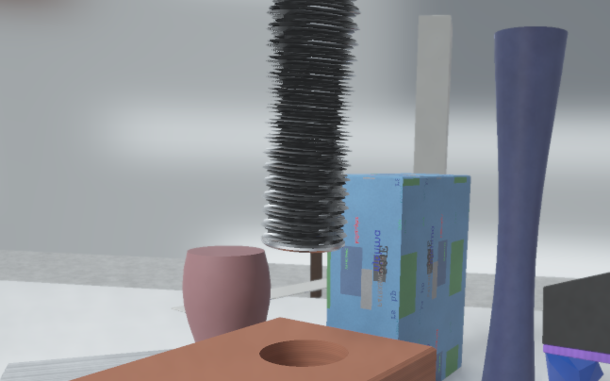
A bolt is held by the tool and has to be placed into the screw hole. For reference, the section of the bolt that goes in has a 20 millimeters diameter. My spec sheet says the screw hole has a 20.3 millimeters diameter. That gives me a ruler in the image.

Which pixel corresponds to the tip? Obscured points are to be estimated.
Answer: (303, 244)
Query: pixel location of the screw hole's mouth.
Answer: (304, 352)
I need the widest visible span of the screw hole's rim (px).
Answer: 89
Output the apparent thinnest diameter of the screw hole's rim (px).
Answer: 27
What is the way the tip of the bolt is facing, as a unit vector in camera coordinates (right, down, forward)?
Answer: [-0.07, 0.97, 0.25]
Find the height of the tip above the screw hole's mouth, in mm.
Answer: 24
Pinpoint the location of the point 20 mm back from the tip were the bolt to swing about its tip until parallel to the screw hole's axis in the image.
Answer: (303, 155)
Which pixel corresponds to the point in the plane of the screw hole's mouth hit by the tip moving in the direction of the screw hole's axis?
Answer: (303, 345)
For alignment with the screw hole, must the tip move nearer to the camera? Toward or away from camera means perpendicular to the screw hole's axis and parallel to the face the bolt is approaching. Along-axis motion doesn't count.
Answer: Yes
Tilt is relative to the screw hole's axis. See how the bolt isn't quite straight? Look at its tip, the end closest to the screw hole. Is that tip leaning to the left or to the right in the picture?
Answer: Left
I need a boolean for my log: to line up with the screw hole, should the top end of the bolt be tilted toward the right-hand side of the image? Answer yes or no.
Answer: no
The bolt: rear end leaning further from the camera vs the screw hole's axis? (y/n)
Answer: No
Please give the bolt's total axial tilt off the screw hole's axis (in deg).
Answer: 5.0
